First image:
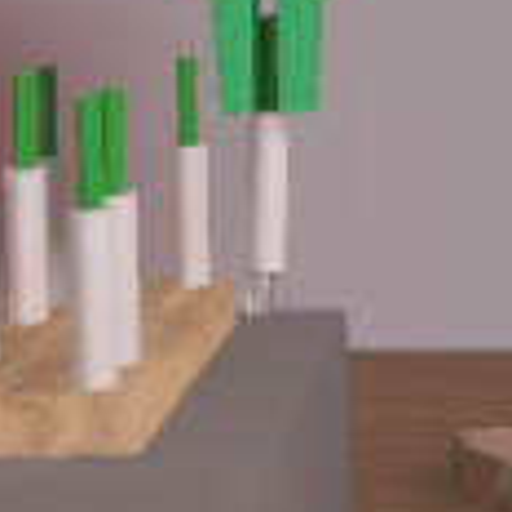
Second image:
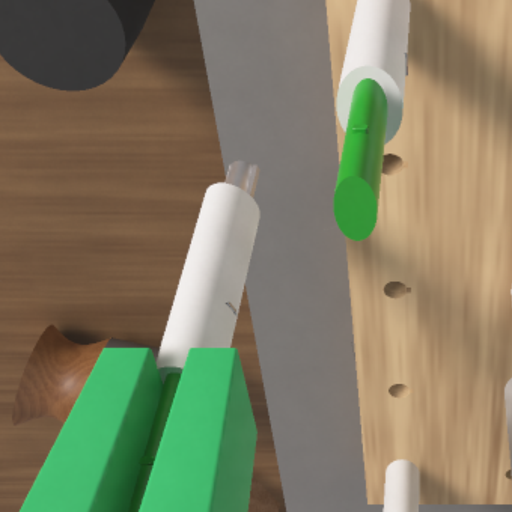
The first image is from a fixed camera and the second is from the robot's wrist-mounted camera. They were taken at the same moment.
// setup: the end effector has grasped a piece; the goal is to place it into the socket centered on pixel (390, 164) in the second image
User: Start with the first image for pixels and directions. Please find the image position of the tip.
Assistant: (262, 315)
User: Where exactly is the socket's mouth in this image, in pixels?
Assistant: (138, 338)
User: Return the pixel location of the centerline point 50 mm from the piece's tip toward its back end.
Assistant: (269, 61)
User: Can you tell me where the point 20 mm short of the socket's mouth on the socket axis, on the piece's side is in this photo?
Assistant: (136, 236)
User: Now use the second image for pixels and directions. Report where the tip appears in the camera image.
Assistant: (242, 168)
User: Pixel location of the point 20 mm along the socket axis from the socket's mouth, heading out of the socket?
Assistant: (383, 239)
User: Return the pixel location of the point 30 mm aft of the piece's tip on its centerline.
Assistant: (201, 327)
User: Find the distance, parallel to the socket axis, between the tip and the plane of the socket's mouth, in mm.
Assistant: 4.8 mm
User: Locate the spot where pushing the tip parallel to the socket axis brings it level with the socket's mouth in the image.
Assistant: (248, 153)
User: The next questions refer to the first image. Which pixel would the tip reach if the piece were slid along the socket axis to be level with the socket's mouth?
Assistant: (262, 339)
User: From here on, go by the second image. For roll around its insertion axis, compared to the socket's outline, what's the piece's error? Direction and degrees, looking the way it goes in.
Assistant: Counterclockwise 13°
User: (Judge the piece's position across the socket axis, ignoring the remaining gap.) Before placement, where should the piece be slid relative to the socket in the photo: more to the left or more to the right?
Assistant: It should be slid more to the right.
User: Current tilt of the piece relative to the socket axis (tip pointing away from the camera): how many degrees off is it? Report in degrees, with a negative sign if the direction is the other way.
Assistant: -14
